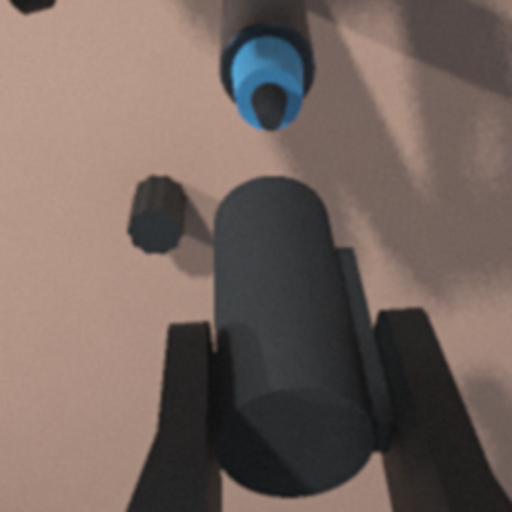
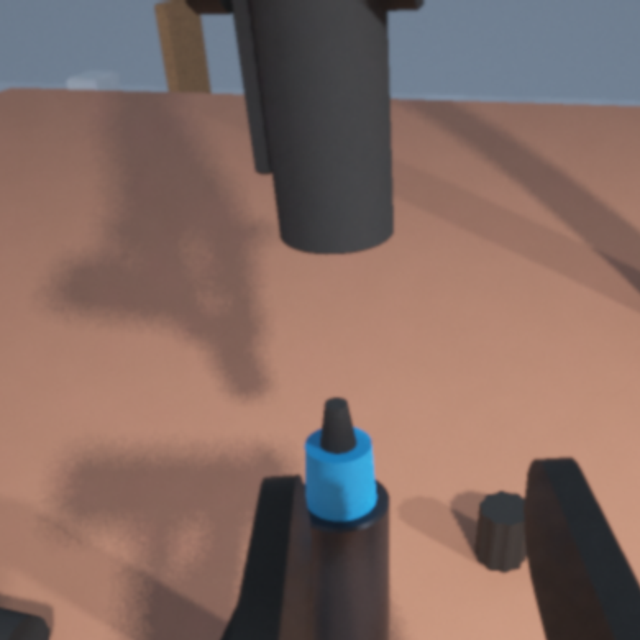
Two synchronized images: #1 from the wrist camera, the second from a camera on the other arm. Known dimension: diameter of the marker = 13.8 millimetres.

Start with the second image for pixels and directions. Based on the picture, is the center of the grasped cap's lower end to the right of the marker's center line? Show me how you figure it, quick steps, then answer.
Leading end at (337,234), marker at (336,403)
Gap along the axis ≈ 28.8 mm
Pushed straight on, it lands at (344,394)
Its miss has a component of 8.7 px right
Scale that way ≈ 5.6 px/mm
Offset = 8.7 / 5.6 = 1.6 mm
Answer: Yes

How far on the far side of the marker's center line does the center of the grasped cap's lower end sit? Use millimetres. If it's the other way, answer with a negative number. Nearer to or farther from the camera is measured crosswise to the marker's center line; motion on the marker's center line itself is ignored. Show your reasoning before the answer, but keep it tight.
The second image: leading end at (337,234), marker at (336,403)
The first image: leading end at (271,226), marker at (270,121)
Let g be the gap along the axis, d the offset away from the second image's camera, and s the offset to the right in the second image
s ≈ 1.6 mm
In the second image it looks 26.1 mm out along the axis: 0.85 g + 0.52 d = 26.1
In the first image it looks 15.6 mm out along the axis: 0.44 g + 0.88 d + 0.18 s = 15.6
Solving: g = 28.9 mm, d = 2.9 mm
Answer: 2.9

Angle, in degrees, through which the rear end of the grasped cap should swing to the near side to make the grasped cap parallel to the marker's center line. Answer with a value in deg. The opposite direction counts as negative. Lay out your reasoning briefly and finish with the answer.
Leading end at (337,234)
20 mm back along its center line: (326,90)
If it were straight, that would be at (330,89)
The difference has a component of 0.2 px to the near side
At about 1.32 px/mm, that's 0.2 / 1.32 = 0.2 mm
Its rear end leans asin(0.2 / 20) = 1° that way, so its leading end points to the far side
Answer: -1
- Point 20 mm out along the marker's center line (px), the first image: (274,177)
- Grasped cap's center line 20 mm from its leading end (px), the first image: (280,305)
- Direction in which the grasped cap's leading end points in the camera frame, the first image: [-0.06, -0.63, 0.77]
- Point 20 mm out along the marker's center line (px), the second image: (330,296)
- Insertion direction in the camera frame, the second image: [0.00, 0.79, 0.61]
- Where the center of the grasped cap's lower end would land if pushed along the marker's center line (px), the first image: (266,138)

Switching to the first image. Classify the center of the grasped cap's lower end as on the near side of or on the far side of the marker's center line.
Far side
